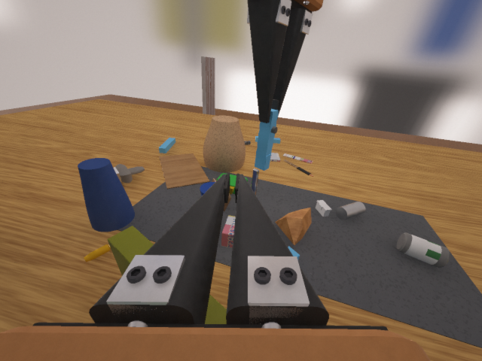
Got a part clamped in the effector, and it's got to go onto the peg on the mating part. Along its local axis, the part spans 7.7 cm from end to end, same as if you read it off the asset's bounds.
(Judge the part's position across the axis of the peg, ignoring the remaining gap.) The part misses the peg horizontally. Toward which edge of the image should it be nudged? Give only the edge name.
left
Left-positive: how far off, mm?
-6.8 mm
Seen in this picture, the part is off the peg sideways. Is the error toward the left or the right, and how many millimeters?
Toward the right, 6.8 mm
